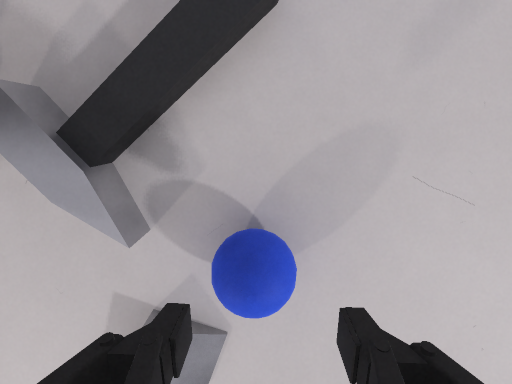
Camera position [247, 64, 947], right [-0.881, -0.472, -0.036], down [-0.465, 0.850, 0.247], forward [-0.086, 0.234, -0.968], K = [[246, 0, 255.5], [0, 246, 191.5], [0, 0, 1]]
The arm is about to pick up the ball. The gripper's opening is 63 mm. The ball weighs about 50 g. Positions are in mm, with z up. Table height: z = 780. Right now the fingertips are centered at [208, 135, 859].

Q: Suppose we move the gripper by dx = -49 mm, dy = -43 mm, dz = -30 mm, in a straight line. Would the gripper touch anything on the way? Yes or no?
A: No

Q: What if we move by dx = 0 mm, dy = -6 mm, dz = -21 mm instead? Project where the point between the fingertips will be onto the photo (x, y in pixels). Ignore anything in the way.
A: [269, 283]

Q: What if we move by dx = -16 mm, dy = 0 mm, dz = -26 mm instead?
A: [289, 298]

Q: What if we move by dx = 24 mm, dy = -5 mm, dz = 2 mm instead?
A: [219, 294]

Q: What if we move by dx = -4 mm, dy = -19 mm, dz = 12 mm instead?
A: [297, 316]

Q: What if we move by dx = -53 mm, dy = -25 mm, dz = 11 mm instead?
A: [416, 354]

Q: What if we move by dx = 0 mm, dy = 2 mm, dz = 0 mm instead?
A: [261, 326]

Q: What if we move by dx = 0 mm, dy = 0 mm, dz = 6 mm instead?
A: [263, 333]

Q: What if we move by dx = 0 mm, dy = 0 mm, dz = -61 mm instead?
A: [264, 253]
